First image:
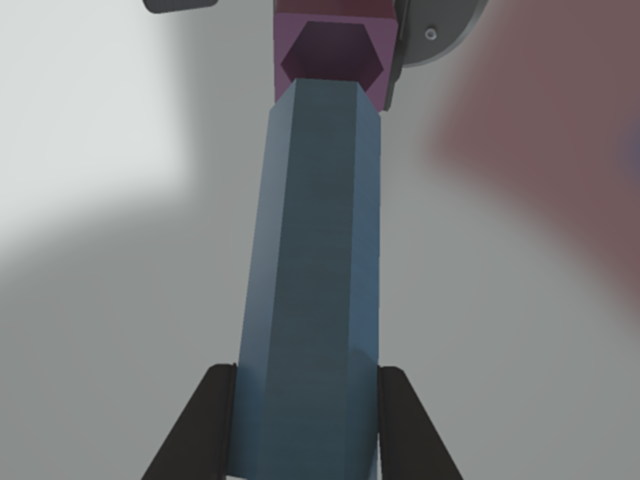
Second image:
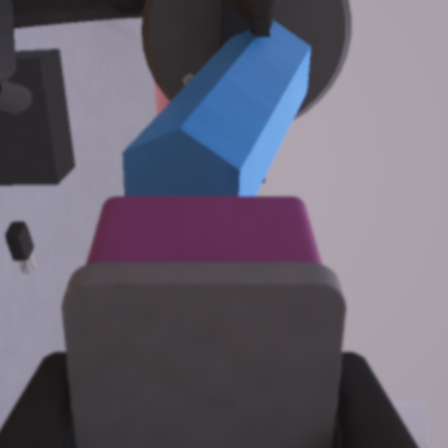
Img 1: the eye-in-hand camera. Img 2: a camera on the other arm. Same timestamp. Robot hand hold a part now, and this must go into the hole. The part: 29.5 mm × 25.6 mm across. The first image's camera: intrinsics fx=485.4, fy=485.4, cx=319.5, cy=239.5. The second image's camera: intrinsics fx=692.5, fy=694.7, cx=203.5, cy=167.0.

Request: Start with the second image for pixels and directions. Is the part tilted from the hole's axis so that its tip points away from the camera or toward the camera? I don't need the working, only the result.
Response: Away
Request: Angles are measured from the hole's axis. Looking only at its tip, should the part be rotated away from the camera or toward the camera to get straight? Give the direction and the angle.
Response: Toward the camera, 3°
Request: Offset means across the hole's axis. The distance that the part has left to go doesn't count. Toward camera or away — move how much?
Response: 3 mm away from the camera.
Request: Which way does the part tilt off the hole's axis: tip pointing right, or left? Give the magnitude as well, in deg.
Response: 17° left
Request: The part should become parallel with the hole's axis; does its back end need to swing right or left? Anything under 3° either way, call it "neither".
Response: Left
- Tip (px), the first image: [325, 114]
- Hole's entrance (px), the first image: [332, 67]
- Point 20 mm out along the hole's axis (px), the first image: [333, 103]
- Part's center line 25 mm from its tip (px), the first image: [319, 197]
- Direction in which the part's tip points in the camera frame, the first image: [0.06, -0.91, 0.40]
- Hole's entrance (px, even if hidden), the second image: [204, 294]
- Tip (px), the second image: [179, 192]
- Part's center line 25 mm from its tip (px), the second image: [213, 144]
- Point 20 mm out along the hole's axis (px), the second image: [204, 234]
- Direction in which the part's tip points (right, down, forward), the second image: [-0.29, 0.43, -0.85]
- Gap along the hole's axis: 33 mm
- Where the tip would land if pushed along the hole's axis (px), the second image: [173, 280]
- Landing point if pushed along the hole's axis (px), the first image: [324, 51]
